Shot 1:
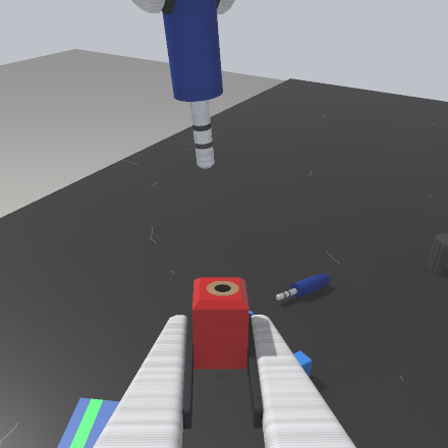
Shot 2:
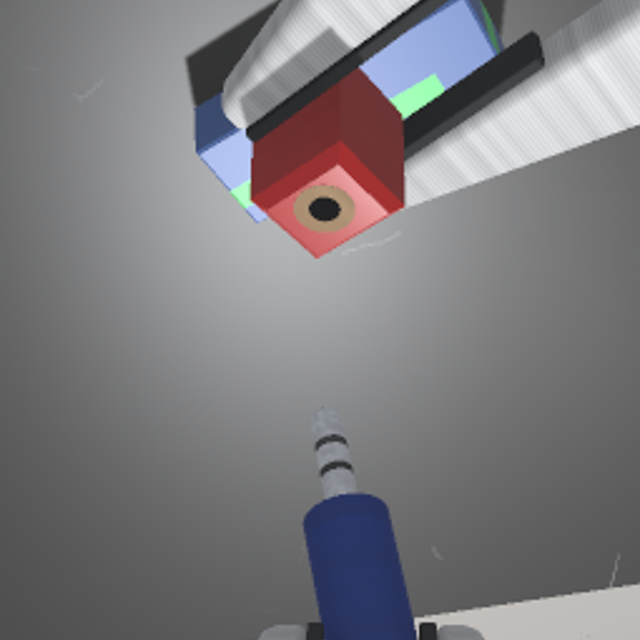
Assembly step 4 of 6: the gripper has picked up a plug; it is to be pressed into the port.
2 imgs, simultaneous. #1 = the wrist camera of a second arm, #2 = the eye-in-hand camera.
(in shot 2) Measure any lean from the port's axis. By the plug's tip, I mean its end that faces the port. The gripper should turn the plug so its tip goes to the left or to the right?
So the tip goes to the right.
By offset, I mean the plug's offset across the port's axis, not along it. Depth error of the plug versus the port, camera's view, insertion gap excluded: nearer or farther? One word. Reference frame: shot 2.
farther
